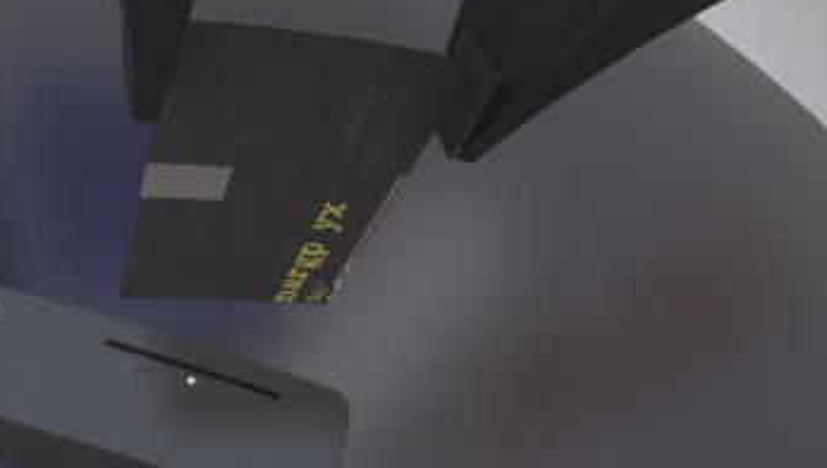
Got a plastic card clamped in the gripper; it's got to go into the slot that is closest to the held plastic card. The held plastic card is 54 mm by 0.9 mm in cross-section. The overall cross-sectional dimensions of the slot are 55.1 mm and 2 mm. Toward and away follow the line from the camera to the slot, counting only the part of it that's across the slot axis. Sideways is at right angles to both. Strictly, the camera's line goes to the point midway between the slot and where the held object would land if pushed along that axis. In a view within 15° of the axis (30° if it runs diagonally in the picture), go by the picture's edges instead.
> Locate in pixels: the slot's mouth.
(194, 368)

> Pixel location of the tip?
(225, 299)

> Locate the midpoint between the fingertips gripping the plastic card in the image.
(306, 112)

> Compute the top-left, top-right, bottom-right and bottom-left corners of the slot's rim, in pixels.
(108, 338), (279, 392), (278, 398), (107, 344)

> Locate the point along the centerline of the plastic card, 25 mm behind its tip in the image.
(250, 242)

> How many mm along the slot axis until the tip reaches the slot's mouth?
42 mm

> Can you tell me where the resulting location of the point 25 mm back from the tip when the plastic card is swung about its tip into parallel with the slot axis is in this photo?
(250, 242)

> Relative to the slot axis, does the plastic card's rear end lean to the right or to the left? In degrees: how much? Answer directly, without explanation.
0°

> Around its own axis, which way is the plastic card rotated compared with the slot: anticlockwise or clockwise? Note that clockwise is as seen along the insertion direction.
Anticlockwise

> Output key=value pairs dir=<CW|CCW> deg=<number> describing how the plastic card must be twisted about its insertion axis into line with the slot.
dir=CW deg=19

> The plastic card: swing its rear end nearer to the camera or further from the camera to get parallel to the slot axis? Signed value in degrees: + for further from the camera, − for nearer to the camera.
0
